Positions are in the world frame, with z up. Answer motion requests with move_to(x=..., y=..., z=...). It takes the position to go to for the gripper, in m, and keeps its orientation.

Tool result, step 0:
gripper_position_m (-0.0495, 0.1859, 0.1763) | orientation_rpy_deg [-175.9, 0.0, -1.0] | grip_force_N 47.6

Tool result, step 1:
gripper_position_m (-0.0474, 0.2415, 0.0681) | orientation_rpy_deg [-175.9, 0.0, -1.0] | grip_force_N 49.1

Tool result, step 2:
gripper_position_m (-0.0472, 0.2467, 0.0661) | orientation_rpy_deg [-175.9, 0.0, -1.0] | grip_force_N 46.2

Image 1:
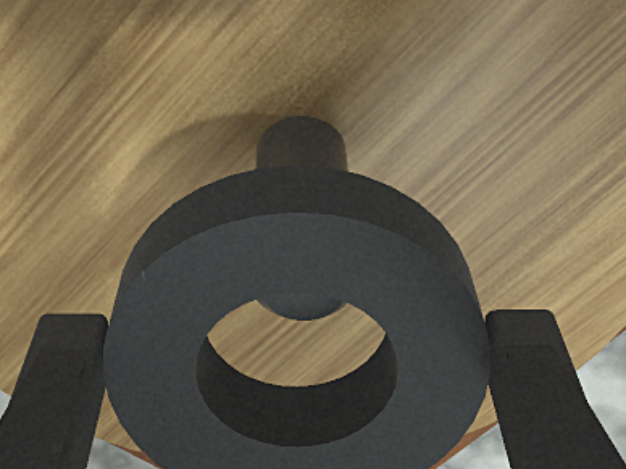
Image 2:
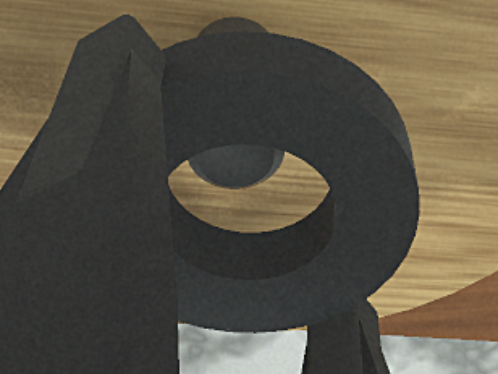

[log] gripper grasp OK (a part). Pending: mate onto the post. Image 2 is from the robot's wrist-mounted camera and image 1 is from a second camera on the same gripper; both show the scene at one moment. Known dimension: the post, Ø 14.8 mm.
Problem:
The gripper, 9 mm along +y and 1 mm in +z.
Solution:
move_to(x=-0.0472, y=0.2557, z=0.0671)
